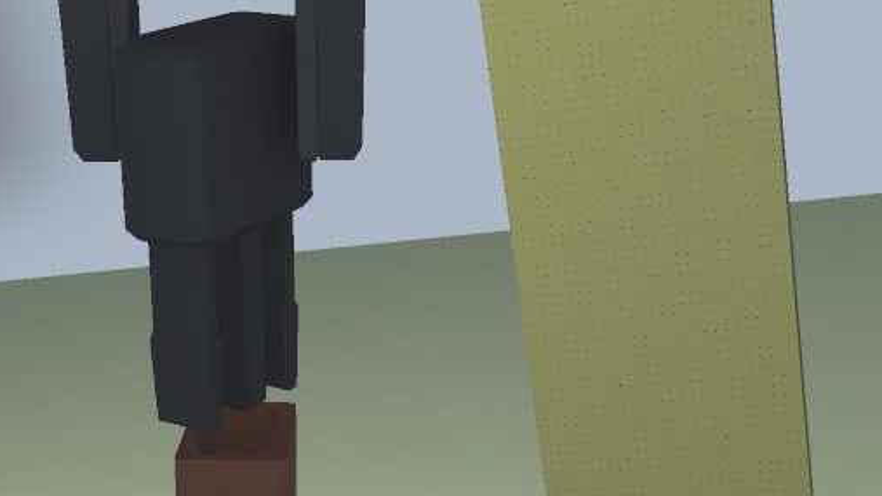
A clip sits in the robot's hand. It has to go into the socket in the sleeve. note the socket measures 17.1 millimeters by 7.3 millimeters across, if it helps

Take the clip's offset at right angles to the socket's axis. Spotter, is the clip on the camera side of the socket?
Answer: Yes
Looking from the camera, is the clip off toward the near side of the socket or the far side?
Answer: Near side
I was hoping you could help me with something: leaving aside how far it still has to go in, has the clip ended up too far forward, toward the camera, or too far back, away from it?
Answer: forward
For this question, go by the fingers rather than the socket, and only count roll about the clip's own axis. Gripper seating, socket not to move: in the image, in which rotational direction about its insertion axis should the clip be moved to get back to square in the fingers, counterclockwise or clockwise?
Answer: Counterclockwise
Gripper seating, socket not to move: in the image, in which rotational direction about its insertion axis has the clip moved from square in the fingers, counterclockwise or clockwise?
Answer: Clockwise
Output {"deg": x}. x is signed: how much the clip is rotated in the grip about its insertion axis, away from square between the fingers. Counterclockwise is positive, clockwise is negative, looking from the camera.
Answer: {"deg": -31}
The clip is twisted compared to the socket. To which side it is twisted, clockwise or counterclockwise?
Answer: Clockwise
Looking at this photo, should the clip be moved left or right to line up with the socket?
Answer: It should be moved right.
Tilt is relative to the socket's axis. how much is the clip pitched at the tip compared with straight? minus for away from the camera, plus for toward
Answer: -6°
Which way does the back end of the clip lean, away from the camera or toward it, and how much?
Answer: Toward the camera, 6 degrees.
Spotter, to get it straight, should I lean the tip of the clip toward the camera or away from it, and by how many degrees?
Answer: Toward the camera, 6°
